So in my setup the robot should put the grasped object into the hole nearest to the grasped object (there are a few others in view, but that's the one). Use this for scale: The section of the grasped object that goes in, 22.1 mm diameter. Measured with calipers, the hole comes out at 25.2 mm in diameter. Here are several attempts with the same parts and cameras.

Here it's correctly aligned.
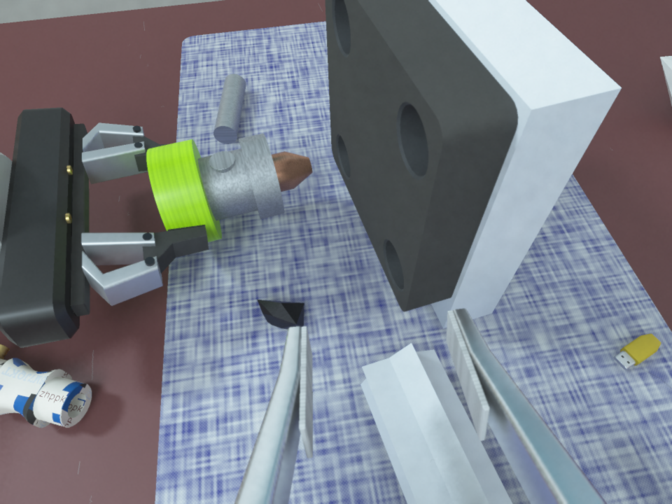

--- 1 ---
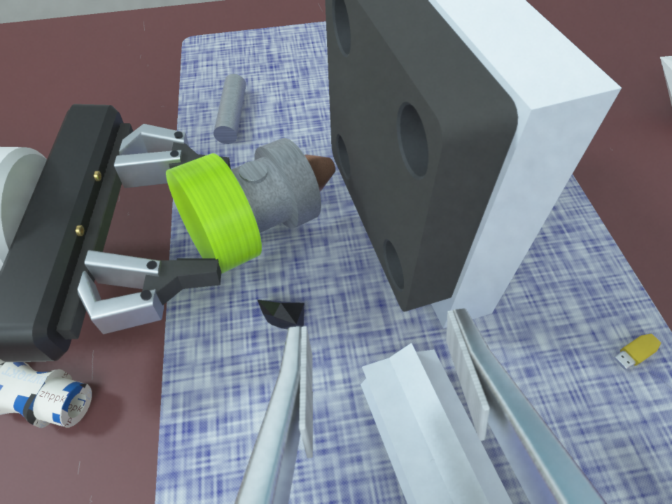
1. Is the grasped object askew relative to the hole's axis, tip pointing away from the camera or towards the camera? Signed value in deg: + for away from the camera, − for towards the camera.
16

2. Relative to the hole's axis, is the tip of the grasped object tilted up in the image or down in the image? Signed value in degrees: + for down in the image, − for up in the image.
-8

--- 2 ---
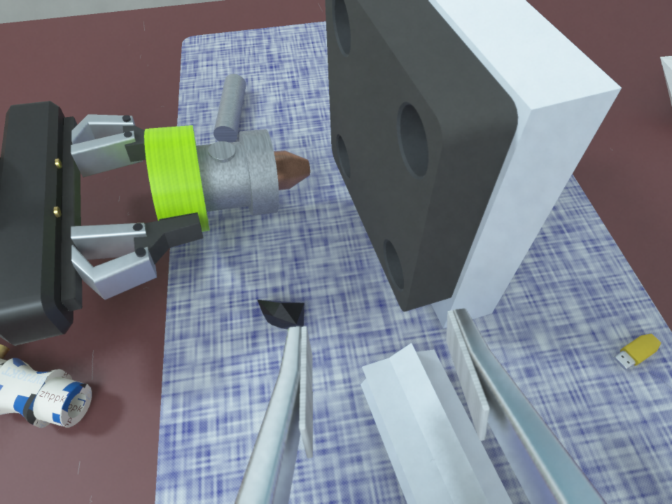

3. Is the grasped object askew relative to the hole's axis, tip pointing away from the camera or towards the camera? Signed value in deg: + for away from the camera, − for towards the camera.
4

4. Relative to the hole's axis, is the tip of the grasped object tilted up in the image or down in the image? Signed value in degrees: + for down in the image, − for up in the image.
7

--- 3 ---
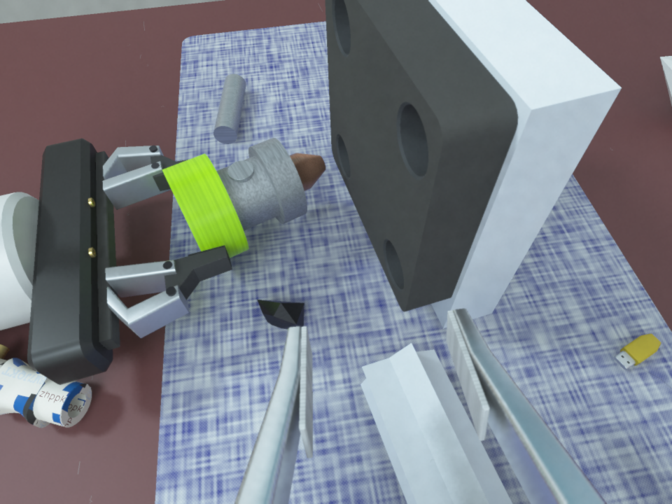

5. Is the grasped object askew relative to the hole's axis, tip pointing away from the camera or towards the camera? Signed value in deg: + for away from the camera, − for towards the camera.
8

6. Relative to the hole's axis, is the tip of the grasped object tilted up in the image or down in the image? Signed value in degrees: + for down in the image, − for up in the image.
-8

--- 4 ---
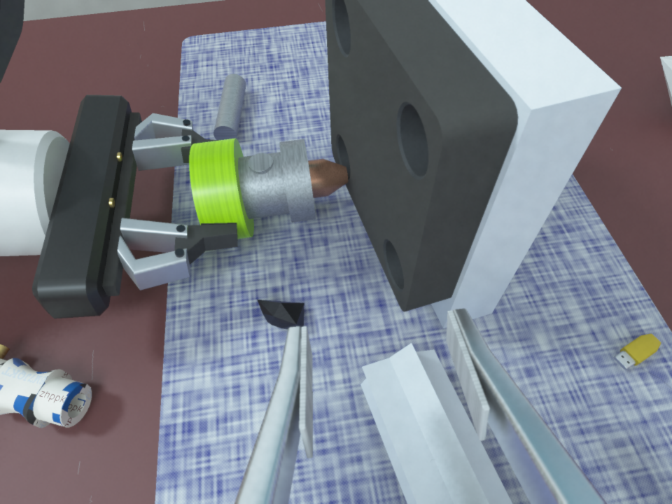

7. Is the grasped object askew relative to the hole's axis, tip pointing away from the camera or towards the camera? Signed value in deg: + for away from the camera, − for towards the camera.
-7

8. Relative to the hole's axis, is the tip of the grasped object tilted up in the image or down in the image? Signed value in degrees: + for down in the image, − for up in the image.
6

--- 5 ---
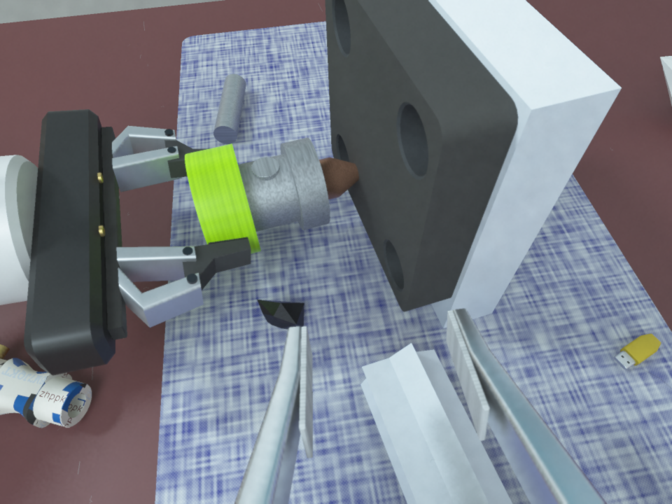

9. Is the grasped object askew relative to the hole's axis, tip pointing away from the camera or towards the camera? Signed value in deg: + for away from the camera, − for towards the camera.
0

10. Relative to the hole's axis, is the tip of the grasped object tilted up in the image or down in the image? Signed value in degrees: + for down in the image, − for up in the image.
0

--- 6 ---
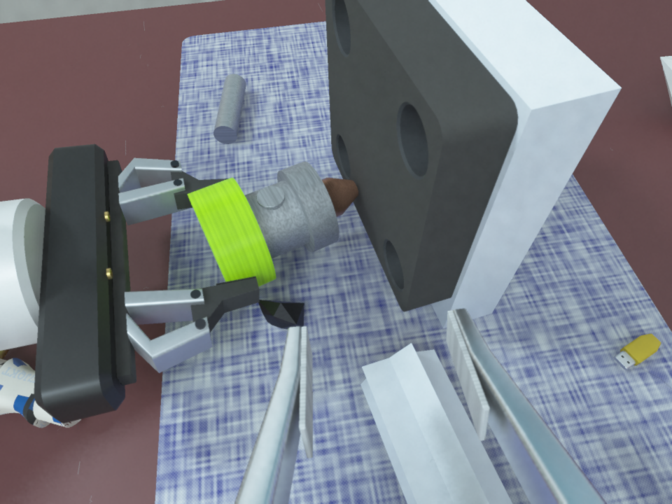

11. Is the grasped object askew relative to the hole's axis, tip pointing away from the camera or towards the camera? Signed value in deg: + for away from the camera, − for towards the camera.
7

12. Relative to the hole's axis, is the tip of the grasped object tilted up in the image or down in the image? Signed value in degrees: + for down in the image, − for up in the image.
-7

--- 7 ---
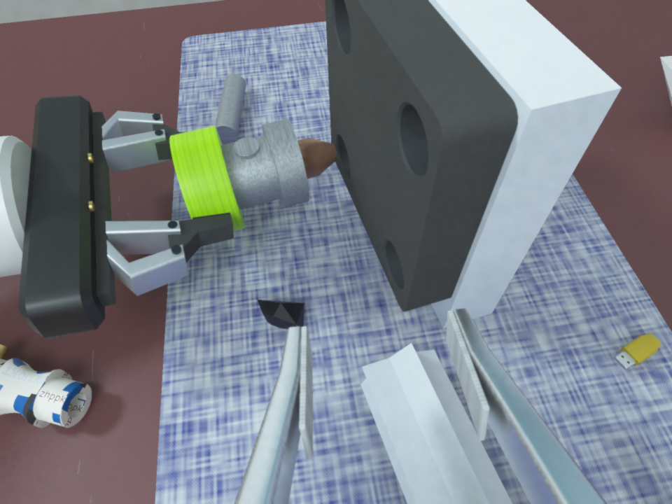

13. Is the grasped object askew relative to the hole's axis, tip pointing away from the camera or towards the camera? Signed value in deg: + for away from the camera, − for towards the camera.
0

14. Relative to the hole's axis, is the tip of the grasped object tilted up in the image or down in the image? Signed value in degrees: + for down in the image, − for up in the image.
-1
